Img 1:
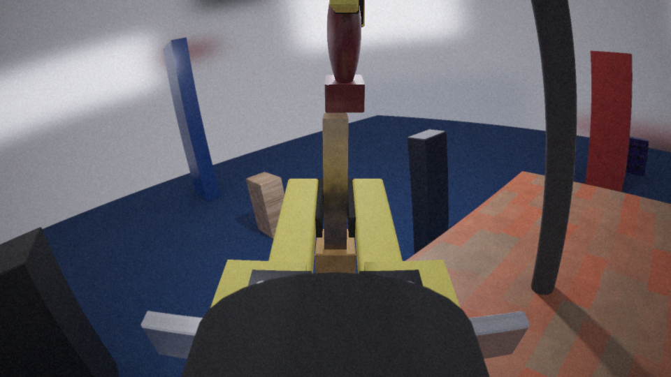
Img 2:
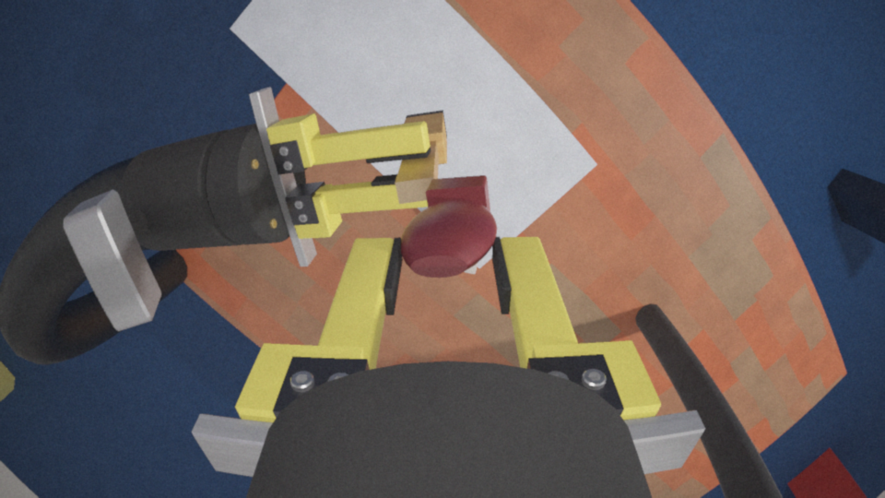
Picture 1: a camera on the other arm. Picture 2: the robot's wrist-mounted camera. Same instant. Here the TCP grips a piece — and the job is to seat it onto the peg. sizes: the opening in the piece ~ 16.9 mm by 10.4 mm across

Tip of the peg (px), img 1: [335, 115]
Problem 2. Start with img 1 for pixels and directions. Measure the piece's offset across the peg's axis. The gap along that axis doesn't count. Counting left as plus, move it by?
4 mm
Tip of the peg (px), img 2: [416, 190]
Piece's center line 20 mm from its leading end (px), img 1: [344, 63]
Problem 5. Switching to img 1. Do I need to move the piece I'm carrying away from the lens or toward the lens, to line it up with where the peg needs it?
I need to move it toward the lens.
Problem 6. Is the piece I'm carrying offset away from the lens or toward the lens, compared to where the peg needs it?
It's offset away from the lens.
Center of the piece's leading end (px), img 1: [344, 105]
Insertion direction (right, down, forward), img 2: [0.01, -0.49, 0.87]
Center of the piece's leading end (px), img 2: [461, 195]
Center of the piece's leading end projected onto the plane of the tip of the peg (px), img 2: [460, 193]
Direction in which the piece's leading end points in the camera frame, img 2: [0.16, -0.49, 0.86]
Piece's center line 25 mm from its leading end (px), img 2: [452, 221]
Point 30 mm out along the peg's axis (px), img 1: [335, 42]
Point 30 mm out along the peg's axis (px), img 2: [411, 221]
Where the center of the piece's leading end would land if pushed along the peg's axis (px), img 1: [344, 109]
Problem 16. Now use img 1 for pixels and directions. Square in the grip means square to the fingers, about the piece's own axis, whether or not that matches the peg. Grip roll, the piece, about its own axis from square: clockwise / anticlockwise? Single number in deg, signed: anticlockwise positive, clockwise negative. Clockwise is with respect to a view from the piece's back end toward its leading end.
+7
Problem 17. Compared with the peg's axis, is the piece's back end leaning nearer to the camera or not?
Yes
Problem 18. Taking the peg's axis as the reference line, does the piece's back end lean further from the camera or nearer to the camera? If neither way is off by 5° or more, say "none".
Nearer
